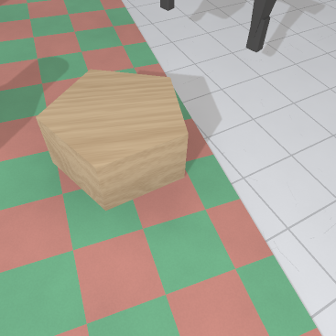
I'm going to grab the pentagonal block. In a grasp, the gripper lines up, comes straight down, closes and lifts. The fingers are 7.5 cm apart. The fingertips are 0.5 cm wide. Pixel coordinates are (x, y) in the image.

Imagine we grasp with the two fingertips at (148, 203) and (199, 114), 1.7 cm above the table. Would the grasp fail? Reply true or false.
true
